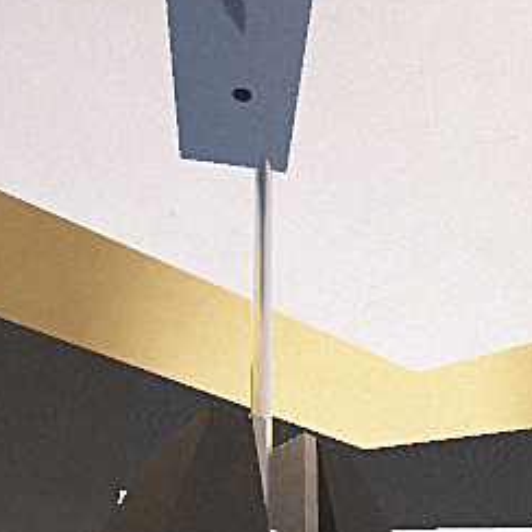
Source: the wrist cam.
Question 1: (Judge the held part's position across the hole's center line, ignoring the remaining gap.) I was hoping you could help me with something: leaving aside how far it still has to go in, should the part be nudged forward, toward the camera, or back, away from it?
back
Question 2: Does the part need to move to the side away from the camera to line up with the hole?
Yes
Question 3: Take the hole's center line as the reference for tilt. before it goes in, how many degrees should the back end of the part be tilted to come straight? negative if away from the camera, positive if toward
-13°
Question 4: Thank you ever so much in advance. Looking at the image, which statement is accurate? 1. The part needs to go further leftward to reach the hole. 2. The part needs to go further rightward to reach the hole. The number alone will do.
1
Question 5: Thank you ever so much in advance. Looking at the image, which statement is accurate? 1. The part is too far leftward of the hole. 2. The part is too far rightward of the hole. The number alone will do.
2
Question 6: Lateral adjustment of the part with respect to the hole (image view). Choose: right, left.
Left
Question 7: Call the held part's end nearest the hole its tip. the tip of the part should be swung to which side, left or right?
right
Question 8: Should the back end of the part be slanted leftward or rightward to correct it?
It should be slanted leftward.
